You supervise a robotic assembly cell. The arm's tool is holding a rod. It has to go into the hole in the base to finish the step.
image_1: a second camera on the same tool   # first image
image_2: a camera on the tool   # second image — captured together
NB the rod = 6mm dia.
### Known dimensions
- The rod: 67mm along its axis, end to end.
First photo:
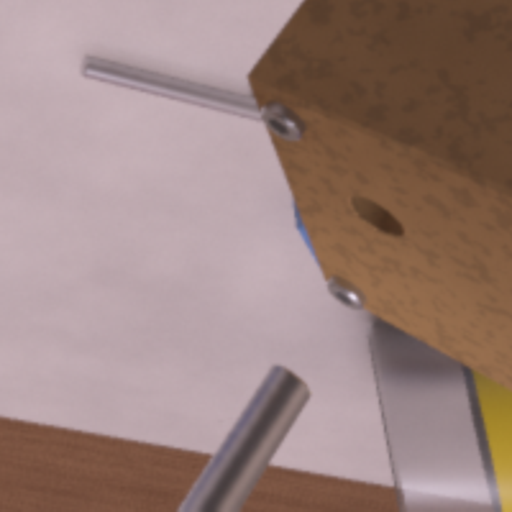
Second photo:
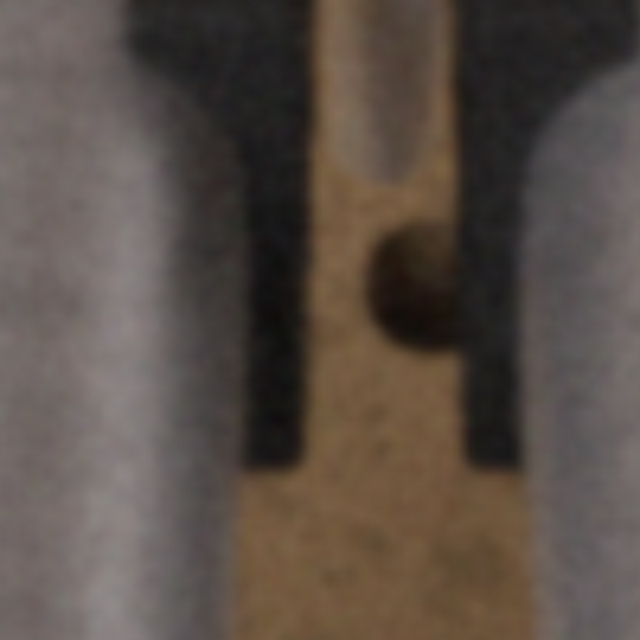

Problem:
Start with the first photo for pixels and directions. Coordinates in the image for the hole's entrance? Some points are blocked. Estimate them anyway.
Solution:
(375, 216)
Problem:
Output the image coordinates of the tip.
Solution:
(292, 378)
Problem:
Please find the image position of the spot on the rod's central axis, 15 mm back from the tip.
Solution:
(232, 472)
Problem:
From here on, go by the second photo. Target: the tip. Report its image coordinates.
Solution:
(384, 133)
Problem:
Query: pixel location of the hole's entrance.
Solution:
(429, 286)
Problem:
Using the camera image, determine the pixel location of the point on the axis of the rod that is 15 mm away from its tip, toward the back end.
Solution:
(384, 37)
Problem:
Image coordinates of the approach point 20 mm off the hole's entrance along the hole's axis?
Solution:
(433, 180)
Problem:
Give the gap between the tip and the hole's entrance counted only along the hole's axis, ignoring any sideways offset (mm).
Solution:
26.0 mm
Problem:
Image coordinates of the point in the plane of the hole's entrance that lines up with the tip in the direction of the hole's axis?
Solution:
(384, 274)
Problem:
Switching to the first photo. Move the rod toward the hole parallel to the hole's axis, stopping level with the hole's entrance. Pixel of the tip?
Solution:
(386, 230)
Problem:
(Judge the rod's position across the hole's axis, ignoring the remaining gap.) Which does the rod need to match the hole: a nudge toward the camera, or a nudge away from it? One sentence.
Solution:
It needs a nudge toward the camera.
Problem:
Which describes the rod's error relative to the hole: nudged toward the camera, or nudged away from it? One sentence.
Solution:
It's nudged away from the camera.
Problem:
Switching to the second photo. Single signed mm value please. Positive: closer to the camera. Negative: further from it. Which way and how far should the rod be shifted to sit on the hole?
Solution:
0.6
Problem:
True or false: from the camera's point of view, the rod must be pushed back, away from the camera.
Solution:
False
